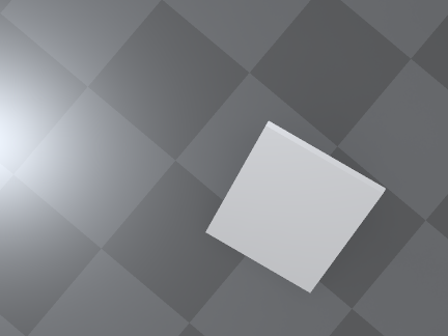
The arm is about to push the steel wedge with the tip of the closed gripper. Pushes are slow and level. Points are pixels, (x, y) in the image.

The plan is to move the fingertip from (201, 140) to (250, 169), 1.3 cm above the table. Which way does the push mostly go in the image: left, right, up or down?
right

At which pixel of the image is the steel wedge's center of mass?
(297, 197)

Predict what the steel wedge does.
It slides along with almost no turn.
